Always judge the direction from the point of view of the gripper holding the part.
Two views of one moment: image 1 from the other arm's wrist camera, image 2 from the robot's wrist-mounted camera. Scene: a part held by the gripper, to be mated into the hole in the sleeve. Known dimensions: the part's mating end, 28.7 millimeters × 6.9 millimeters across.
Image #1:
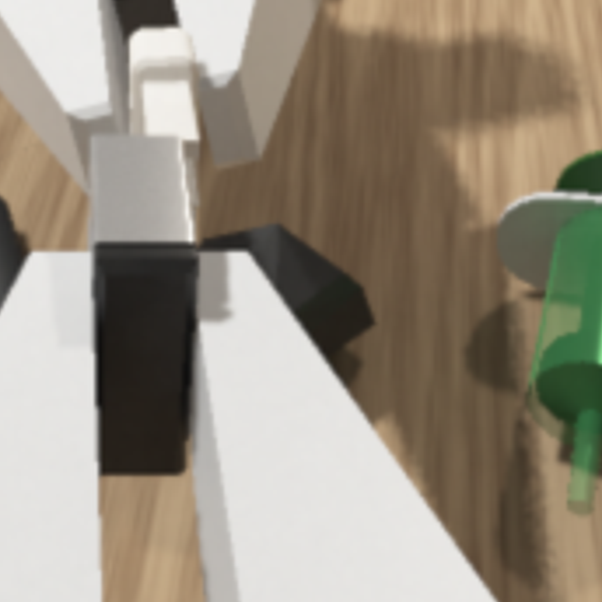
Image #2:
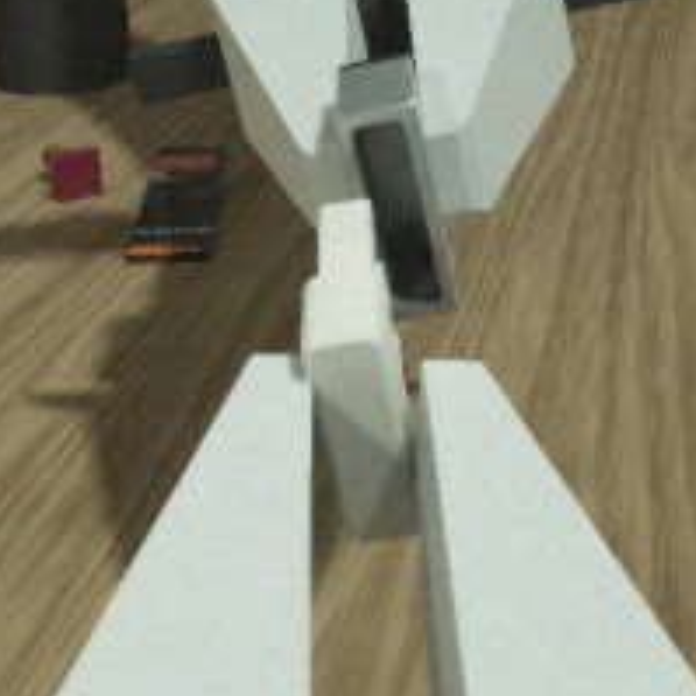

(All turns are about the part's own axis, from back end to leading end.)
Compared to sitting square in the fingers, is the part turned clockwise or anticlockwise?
anticlockwise
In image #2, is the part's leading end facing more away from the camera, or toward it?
away
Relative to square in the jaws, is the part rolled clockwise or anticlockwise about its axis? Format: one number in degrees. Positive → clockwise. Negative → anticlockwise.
-13.2
